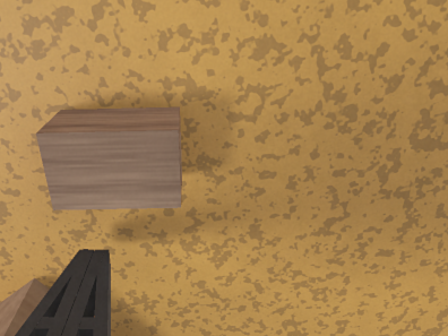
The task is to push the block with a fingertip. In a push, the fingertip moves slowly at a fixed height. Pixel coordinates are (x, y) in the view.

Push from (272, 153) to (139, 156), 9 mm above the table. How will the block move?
It slides along with almost no turn.
